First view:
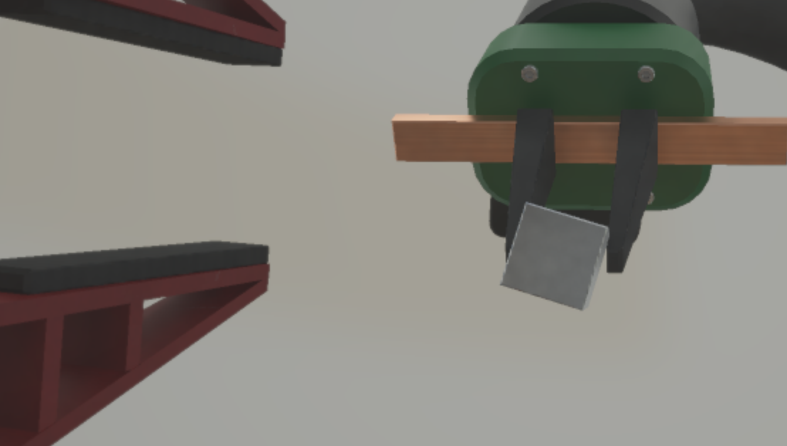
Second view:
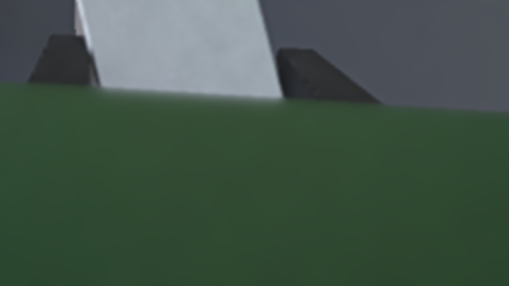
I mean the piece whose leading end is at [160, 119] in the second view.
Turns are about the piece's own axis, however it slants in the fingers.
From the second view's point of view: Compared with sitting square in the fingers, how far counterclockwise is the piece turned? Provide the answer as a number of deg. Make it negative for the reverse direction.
+16

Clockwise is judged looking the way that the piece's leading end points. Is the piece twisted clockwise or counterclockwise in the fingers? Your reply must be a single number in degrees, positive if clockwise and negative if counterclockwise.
-16

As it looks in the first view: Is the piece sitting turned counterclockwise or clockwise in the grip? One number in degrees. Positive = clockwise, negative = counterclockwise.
+16

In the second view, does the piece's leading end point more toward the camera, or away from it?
away
